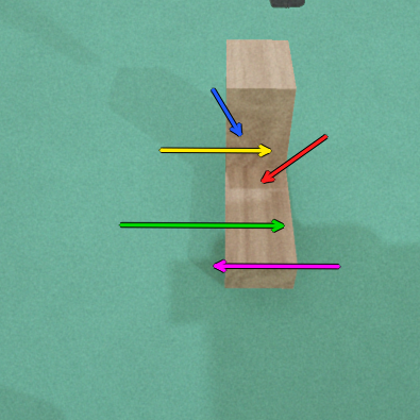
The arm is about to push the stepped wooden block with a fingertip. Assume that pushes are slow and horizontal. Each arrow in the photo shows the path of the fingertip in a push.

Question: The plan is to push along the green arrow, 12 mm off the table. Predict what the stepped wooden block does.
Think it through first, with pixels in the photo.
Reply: The push goes from (121, 224) to (282, 225).
In the photo, it goes mostly right.
The center of mass is at (256, 145). Projected to the push's height, it's at (254, 163).
The push's line passes below the center of mass.
Pushing right, below the center of mass, turns it counterclockwise.
Answer: It slides, and turns counterclockwise by about 30° (seen from above).
